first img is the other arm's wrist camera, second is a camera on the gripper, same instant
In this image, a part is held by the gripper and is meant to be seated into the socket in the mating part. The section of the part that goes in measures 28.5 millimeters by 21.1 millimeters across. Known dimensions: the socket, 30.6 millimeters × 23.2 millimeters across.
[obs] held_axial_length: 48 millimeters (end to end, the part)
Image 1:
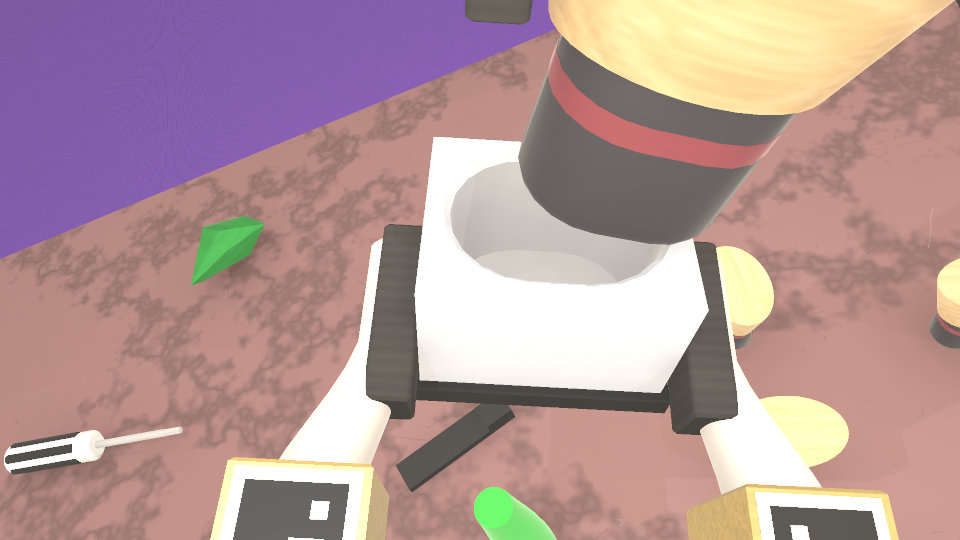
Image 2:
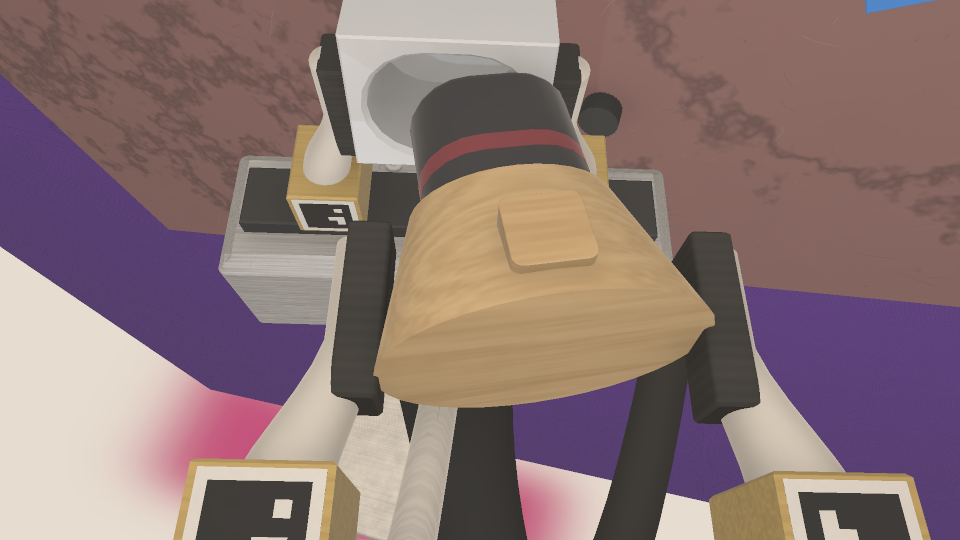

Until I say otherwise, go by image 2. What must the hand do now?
Swing the part's back end 10° left, pivoting on its leading end. Move the part 7.3 mm left and 2.1 mm away from the camera. Then guide it straight in.
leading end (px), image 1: (614, 184)
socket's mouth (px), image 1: (558, 213)
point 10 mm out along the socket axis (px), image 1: (569, 160)
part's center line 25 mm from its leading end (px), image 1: (703, 22)
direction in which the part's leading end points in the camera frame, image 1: [-0.22, 0.59, 0.78]
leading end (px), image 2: (487, 119)
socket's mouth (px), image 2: (448, 110)
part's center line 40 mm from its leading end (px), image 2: (534, 305)
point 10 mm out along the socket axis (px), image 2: (446, 148)
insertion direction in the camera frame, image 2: [0.01, -0.83, 0.56]
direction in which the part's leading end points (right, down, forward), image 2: [-0.17, -0.82, 0.55]
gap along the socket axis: 4.3 mm
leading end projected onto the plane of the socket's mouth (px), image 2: (487, 103)
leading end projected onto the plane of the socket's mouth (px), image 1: (608, 205)
